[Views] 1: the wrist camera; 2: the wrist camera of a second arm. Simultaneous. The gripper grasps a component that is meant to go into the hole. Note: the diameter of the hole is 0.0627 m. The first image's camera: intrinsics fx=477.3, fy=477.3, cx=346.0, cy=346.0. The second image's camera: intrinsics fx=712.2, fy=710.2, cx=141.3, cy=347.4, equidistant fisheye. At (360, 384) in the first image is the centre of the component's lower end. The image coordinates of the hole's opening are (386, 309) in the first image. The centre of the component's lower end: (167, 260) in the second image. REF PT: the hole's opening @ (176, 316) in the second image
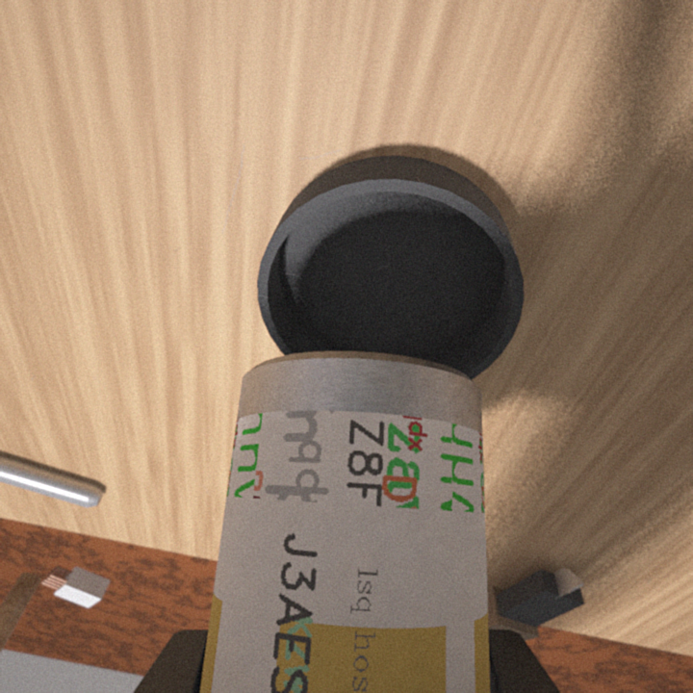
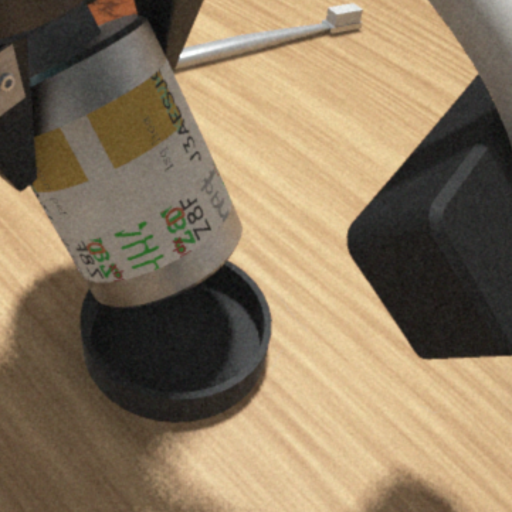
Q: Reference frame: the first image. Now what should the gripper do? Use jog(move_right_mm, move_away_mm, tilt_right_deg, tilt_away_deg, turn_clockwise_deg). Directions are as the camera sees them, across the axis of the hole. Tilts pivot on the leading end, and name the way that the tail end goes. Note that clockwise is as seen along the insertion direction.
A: jog(4.2, -8.6, -4, -32, 0)
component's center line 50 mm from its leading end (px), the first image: (348, 619)
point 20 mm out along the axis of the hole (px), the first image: (381, 360)
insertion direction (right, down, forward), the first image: [0.11, -0.63, 0.76]
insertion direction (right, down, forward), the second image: [0.00, 0.58, 0.82]
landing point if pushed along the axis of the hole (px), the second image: (166, 297)
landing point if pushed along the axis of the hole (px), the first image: (367, 333)
